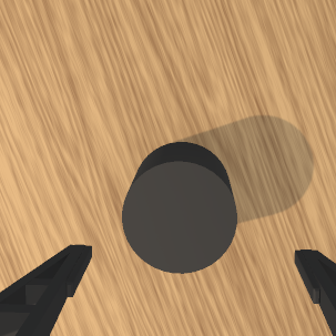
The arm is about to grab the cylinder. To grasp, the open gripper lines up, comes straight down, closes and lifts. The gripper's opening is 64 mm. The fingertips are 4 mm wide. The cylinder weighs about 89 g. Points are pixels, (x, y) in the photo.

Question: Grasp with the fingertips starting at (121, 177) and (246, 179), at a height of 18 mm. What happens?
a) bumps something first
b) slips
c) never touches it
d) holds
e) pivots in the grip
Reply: d
